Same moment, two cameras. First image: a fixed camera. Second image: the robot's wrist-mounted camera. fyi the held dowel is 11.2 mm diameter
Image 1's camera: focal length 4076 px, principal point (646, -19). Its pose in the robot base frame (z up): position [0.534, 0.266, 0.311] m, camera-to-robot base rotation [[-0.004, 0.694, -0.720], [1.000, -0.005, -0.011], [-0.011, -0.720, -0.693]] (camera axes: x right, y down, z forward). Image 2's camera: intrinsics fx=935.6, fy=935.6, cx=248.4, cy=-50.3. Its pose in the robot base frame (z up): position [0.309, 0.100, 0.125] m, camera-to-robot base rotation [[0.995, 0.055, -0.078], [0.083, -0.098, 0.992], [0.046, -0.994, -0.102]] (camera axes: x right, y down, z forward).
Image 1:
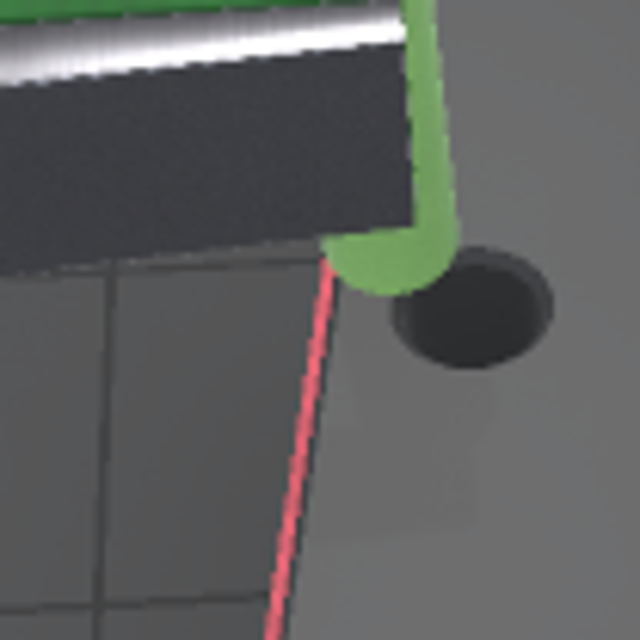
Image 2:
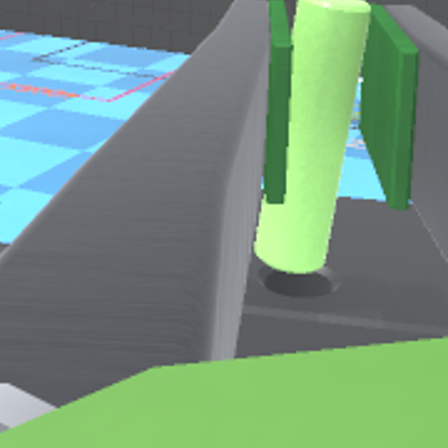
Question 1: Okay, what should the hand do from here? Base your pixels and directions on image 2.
Swing the held dowel's rear end 7 degrees left, pivoting on its leading end. Shift the held dowel 1.7 mm right and 6.5 mm away from the camera. Then push it straight in.
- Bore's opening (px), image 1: (472, 307)
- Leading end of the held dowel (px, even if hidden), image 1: (391, 243)
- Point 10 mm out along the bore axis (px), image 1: (467, 226)
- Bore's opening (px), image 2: (298, 278)
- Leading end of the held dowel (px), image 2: (288, 258)
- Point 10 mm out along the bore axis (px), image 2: (301, 219)
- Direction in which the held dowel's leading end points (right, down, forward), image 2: [-0.16, 0.98, 0.13]
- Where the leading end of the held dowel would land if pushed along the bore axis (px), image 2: (286, 295)
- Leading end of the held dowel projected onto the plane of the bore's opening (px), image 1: (395, 293)
